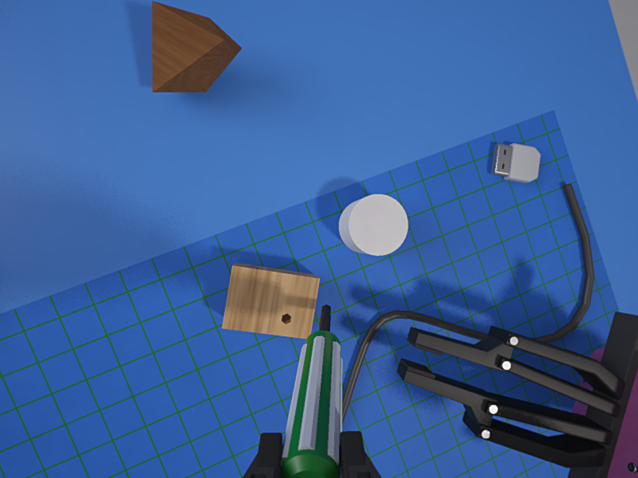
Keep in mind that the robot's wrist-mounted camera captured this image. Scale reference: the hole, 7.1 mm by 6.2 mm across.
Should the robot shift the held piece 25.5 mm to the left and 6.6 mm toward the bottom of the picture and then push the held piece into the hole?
No. Swing the held piece's tail end 11.9° to the right and 16.1° toward the top of the picture, pivoting on its leading end. Turn it 10.6° clockwise, as seen from its tail end. Then make that move, and push it straight in.
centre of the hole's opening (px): (286, 318)
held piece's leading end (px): (326, 308)
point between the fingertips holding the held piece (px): (311, 441)
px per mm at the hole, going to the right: 1.6
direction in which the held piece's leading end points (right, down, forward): [0.07, -0.29, 0.96]
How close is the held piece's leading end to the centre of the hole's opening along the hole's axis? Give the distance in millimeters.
Can't tell exactly from nearly end-on: roughly 0 to 16 mm. A look from the side would settle it.
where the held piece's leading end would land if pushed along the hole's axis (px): (325, 307)
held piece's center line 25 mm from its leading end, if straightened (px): (333, 317)
